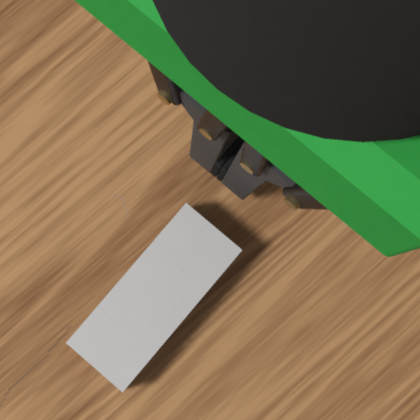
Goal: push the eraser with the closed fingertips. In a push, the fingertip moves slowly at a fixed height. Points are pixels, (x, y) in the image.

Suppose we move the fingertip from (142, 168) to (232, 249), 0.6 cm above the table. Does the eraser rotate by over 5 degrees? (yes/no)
yes
